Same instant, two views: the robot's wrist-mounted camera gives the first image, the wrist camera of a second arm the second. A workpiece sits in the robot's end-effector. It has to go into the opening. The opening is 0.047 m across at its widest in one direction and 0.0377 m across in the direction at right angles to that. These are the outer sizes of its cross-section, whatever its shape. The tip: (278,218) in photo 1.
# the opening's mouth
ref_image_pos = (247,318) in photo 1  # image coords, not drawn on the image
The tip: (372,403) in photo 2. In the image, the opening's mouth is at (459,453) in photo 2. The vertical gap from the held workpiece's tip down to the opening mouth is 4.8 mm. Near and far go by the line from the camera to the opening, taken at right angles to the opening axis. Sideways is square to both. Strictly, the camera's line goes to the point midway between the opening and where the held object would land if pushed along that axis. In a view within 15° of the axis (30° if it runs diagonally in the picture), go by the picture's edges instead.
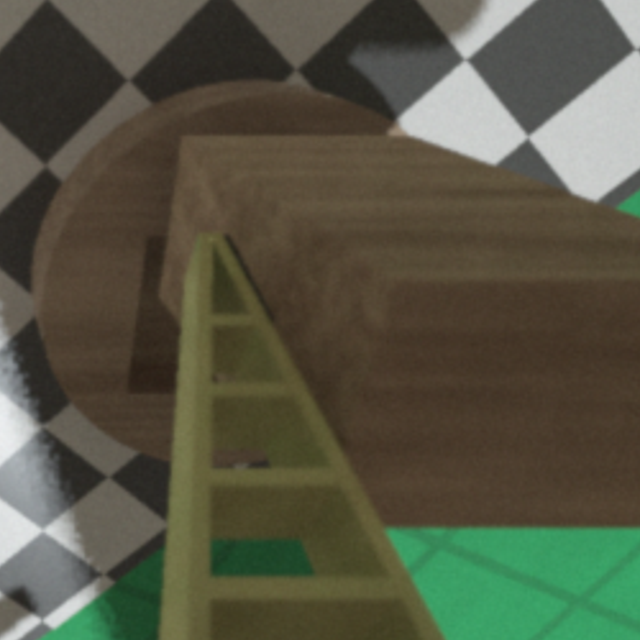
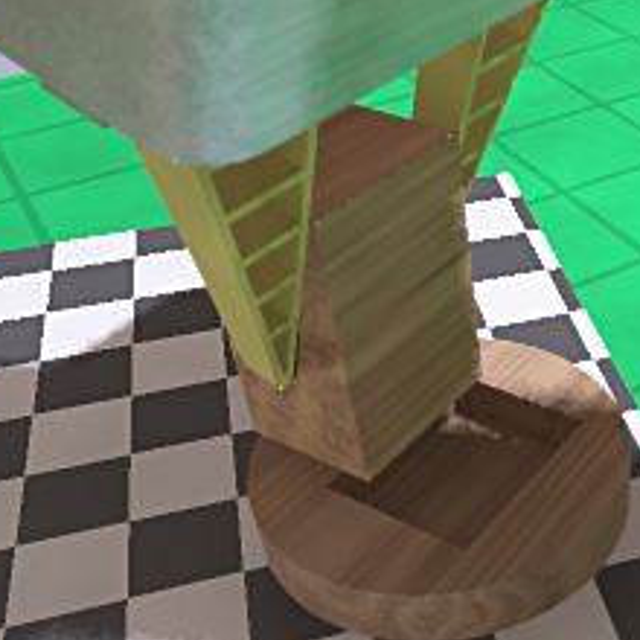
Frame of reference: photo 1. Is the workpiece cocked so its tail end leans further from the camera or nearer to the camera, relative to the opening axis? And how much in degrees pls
0°
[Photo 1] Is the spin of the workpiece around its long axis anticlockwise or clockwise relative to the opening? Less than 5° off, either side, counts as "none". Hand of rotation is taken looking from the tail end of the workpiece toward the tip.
none
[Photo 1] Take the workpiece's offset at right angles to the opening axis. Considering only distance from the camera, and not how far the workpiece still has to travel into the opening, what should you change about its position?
Move it farther from the camera
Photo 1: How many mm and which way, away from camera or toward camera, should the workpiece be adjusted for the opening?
16 mm away from the camera.
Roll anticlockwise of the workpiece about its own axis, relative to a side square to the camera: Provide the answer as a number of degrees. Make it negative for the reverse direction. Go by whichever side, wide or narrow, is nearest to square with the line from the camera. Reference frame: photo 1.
34
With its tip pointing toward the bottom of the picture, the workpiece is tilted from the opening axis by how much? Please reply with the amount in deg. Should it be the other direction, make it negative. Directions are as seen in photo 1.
0
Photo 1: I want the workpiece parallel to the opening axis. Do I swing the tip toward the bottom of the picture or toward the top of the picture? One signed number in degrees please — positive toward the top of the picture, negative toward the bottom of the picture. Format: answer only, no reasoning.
0
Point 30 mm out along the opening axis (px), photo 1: (320,400)
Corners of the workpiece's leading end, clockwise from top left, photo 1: (181,134), (410,134), (367,295), (158,295)
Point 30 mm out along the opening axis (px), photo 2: (446,347)
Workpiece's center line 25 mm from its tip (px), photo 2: (356,315)
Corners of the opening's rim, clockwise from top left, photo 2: (326,487), (454,372), (584,421), (465,550)
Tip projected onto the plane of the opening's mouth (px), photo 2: (375,419)
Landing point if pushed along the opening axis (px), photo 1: (267,210)
